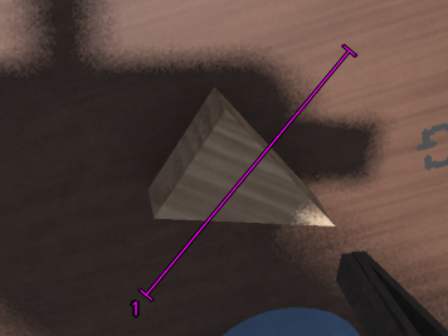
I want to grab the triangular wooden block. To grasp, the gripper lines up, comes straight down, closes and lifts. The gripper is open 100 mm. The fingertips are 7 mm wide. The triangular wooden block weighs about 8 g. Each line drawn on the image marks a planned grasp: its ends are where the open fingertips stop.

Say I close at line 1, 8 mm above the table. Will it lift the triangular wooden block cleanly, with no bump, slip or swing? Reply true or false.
true
